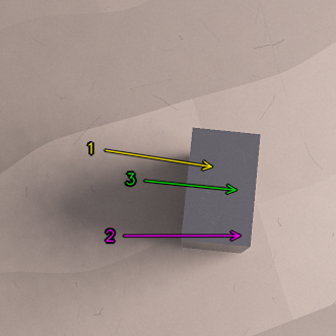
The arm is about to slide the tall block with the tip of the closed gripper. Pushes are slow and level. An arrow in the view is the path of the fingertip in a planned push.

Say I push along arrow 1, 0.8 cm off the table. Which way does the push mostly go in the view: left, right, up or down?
right

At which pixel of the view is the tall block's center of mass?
[218, 195]

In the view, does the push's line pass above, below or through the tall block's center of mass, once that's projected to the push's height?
Above it

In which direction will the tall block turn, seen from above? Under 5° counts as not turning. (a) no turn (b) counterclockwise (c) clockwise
c
